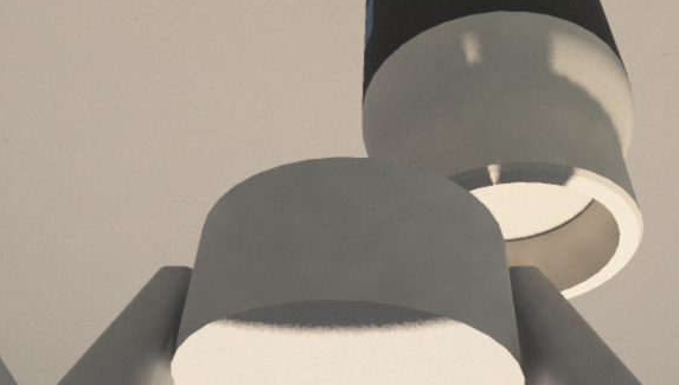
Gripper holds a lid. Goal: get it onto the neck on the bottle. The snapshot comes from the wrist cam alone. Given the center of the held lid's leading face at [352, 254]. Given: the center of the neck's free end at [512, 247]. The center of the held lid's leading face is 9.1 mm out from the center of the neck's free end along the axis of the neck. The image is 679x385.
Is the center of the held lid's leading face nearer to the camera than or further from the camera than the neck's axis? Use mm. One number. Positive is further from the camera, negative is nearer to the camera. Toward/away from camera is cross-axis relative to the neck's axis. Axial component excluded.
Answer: -13.3
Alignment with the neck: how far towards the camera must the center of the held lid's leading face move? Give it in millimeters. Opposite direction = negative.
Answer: -13.3
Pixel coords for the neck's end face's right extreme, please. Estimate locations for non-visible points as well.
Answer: [637, 243]
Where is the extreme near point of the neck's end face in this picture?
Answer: [518, 170]
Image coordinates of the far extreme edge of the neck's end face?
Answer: [508, 308]
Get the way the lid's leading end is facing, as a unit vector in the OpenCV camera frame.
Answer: [0.04, -0.70, 0.72]
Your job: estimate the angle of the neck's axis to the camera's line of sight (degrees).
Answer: 57
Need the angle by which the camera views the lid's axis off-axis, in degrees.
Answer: 57
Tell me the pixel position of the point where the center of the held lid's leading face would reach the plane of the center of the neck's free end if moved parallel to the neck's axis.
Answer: [354, 211]
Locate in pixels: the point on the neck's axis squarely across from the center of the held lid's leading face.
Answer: [519, 291]
